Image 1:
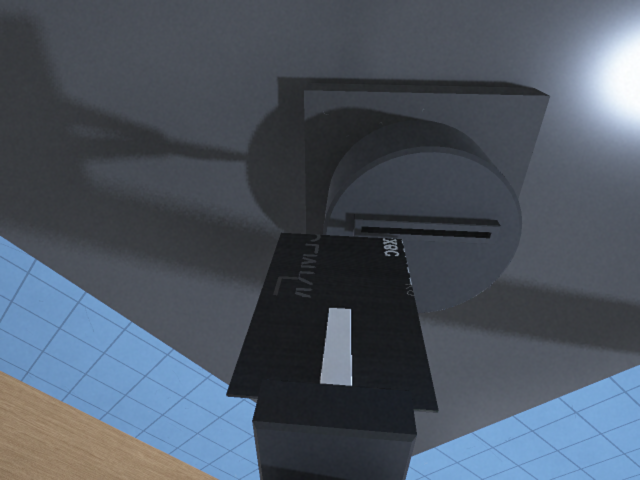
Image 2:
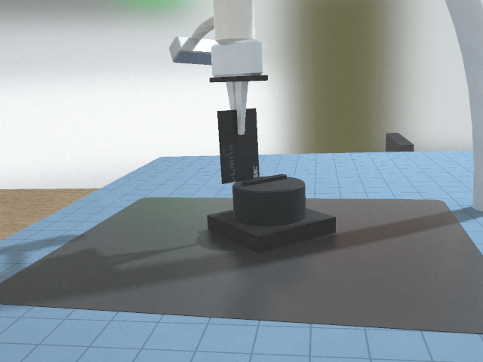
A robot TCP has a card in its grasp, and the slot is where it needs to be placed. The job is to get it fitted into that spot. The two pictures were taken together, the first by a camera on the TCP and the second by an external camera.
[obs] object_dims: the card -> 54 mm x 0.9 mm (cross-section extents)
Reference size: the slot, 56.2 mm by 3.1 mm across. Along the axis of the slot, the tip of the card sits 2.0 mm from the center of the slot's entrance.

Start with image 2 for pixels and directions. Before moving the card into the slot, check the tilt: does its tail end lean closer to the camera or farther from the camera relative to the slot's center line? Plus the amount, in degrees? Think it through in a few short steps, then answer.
If it were straight, the card would be seen about 78° from end-on
It's seen about 80° from end-on
Its tail end leans 80 - 78 = 2° farther from the camera, so its tip points closer to the camera
Answer: 2° farther
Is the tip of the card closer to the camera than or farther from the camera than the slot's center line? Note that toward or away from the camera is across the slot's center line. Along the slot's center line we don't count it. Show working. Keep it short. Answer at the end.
Image 2: tip at (241, 180), slot at (264, 177)
Image 1: tip at (341, 236), slot at (425, 232)
Let g be the gap along the axis, d the offset away from image 2's camera, and s the offset to the right in image 2
s ≈ -29.1 mm
In image 2 it looks -2.8 mm out along the axis: 0.98 g + 0.2 d = -2.8
In image 1 it looks -35.4 mm across the axis (right is positive): 0.83 d + 0.56 s = -35.4
Solving: g = 1.8 mm, d = -23.0 mm
Answer: Closer
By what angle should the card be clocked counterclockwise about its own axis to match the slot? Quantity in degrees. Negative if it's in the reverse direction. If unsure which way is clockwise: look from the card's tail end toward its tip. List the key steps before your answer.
Across its tip, its midline runs from (222, 183) to (258, 177)
Matched to the slot, that would run from (223, 183) to (258, 177)
So it's rolled about 0°
Answer: 0
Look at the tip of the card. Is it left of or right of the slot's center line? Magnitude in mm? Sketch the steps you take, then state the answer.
Tip at (241, 180), slot at (264, 177)
Gap along the axis ≈ 2.0 mm
Pushed straight in, it lands at (241, 182)
Its miss has a component of 23.5 px left
Scale that way ≈ 0.81 px/mm
Offset = 23.5 / 0.81 = 29.0 mm
Answer: 29.0 mm left
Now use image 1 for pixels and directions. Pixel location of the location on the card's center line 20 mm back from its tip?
(339, 261)
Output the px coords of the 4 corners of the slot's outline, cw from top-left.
(361, 226), (491, 232), (489, 238), (361, 232)
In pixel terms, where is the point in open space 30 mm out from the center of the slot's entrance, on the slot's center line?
(437, 273)
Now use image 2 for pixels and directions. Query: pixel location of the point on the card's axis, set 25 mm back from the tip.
(239, 160)
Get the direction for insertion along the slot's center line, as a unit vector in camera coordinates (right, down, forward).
[0.04, 0.98, 0.21]
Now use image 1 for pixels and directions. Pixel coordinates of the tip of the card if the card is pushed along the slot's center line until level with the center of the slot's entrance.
(341, 234)
